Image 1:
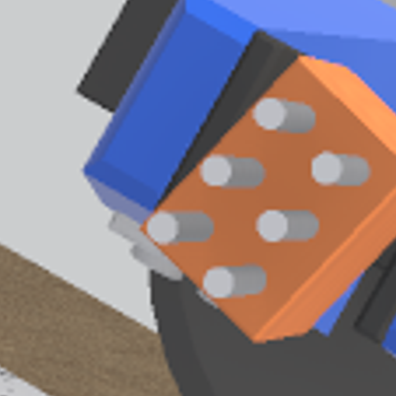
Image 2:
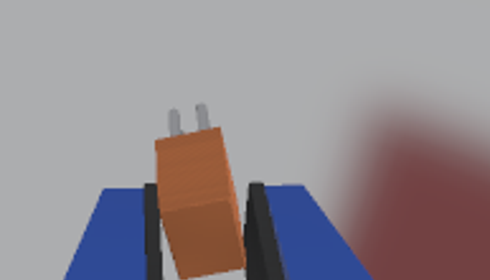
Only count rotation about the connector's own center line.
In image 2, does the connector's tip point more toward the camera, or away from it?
away
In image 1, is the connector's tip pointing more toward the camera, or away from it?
toward
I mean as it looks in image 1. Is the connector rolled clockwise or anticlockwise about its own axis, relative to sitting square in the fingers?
clockwise
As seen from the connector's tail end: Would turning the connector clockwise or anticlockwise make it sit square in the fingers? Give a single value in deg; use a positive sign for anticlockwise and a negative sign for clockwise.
-14
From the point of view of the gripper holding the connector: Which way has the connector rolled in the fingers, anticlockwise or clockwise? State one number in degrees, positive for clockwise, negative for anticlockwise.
-14
